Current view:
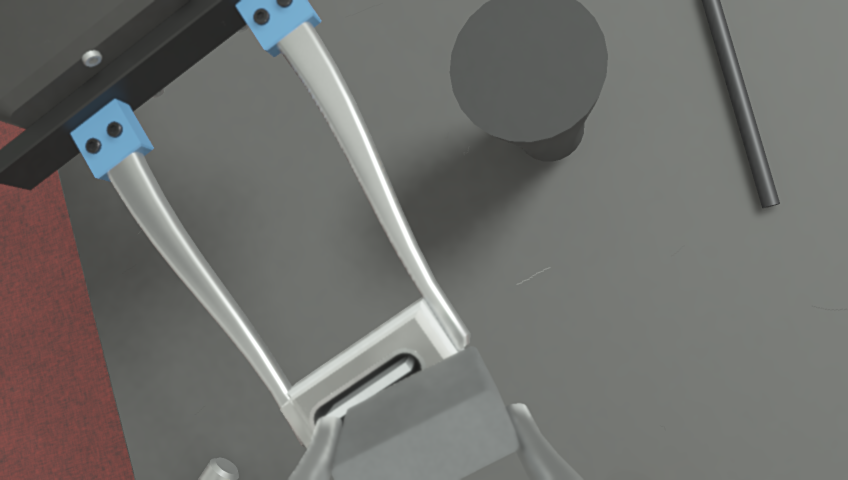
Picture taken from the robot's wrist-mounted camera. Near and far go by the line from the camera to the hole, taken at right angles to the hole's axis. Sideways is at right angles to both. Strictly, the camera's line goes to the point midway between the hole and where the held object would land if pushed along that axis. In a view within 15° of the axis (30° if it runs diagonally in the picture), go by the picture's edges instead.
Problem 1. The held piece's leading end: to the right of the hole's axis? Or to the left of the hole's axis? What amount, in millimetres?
right, 10.5 mm

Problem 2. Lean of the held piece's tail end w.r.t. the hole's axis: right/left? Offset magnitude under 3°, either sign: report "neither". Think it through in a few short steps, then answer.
Tip at (420, 387)
30 mm back along its center line: (423, 430)
If it were straight, that would be at (403, 429)
The difference has a component of 18.2 px right
At about 5.16 px/mm, that's 18.2 / 5.16 = 3.5 mm
Its tail end leans asin(3.5 / 30) = 7° that way, so its tip points left
Final answer: right

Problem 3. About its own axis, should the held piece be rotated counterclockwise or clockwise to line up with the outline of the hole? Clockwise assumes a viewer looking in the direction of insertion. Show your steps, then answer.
Across its tip, its midline runs from (365, 416) to (476, 359)
Matched to the hole, that would run from (369, 423) to (472, 352)
So it's rolled about 8° clockwise
Final answer: counterclockwise

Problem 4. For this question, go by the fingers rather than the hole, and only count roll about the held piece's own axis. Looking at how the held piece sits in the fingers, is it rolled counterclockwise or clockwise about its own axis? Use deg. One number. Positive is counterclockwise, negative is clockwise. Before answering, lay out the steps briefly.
Across its tip, its midline runs from (365, 416) to (476, 359)
Square in the fingers, that would run from (358, 391) to (483, 383)
So it's rolled about 24° counterclockwise
Final answer: 24

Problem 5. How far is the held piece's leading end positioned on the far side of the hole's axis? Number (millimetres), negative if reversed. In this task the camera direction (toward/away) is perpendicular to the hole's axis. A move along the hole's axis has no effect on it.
-8.5
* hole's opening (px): (367, 394)
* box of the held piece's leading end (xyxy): [357, 345, 484, 429]
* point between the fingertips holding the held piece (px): (422, 420)
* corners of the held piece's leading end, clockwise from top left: (357, 402), (469, 345), (484, 373), (372, 429)
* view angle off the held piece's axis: 16°
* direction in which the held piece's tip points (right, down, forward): [-0.02, -0.09, 1.00]
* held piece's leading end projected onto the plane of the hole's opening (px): (422, 384)
